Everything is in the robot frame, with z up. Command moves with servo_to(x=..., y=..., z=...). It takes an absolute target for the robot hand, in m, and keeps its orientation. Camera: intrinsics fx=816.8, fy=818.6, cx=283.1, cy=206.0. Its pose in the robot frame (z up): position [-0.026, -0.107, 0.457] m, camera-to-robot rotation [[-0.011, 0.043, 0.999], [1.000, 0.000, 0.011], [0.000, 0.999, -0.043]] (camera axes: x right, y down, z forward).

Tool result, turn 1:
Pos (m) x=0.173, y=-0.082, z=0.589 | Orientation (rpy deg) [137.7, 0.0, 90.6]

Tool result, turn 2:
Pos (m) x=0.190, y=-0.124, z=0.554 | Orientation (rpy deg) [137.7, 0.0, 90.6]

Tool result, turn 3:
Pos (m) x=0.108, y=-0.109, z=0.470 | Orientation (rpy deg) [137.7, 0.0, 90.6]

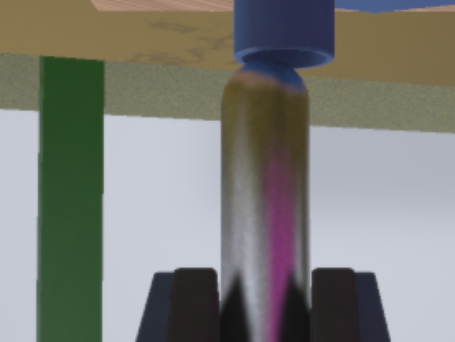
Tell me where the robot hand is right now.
x=0.108, y=-0.109, z=0.470
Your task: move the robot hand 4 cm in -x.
servo_to(x=0.068, y=-0.109, z=0.470)
